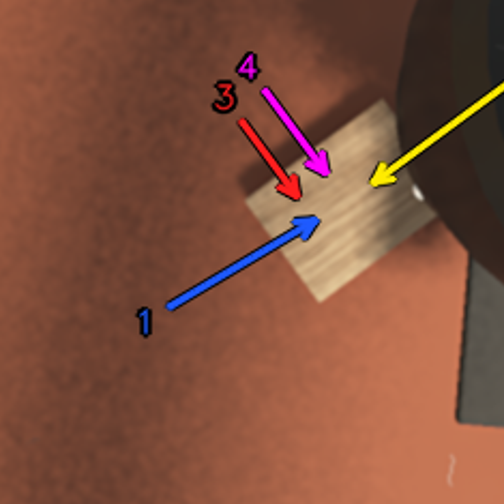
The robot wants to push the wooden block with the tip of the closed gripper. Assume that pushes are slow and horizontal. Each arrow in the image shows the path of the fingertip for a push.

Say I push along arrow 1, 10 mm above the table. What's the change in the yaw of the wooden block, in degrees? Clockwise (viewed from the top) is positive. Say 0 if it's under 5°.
0
